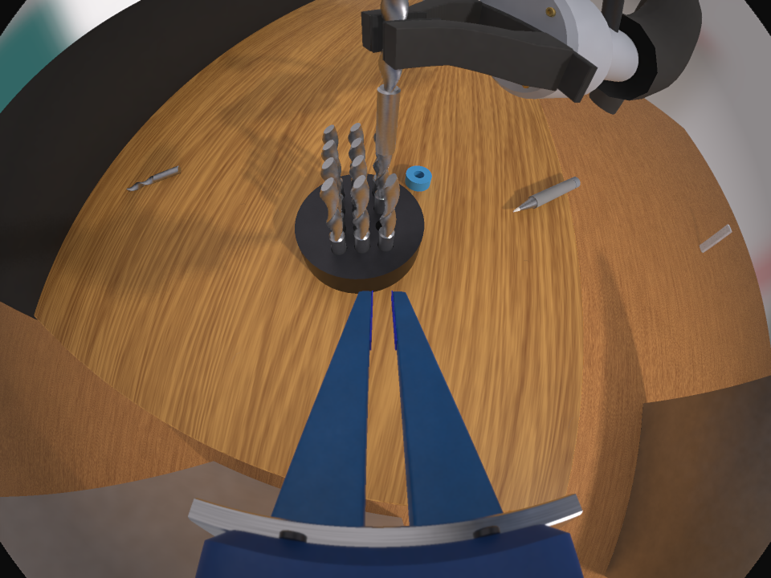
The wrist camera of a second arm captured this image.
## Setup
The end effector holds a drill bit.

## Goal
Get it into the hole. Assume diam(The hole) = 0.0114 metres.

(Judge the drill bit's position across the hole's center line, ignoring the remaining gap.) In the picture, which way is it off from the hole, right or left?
left

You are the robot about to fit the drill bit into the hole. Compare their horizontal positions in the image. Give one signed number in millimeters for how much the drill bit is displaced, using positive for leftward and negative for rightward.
+2 mm

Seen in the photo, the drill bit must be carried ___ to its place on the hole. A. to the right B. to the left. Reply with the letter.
A
